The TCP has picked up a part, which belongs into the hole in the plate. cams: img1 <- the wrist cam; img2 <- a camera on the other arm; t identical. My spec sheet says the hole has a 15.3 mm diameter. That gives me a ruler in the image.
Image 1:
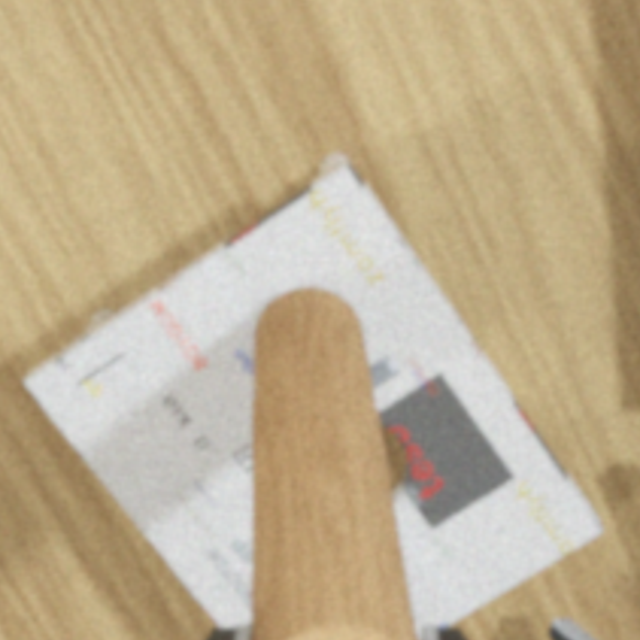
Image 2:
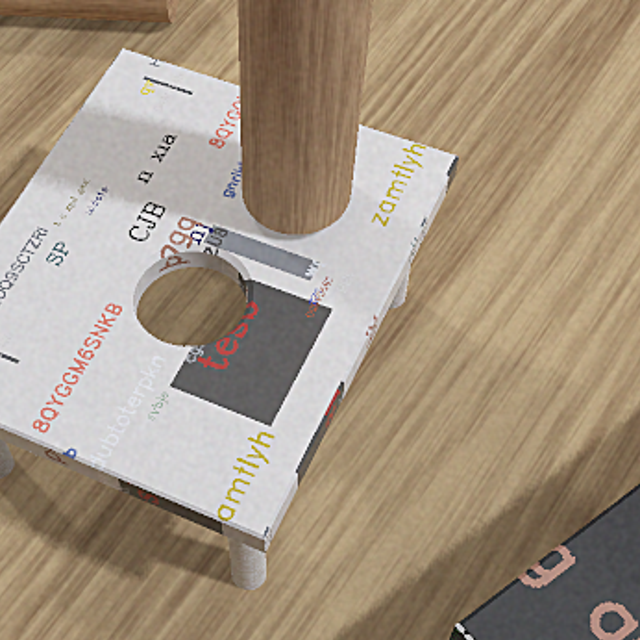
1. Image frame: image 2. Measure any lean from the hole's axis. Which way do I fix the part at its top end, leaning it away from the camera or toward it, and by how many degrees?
Away from the camera, 2°
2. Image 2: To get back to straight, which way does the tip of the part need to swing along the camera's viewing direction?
Toward the camera
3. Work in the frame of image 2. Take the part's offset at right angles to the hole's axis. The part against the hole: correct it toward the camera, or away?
toward the camera
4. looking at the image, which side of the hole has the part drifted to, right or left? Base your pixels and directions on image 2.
right
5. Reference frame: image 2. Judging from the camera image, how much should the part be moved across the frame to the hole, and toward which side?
14.9 mm toward the left
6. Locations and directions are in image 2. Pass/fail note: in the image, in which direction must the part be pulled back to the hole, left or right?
Left
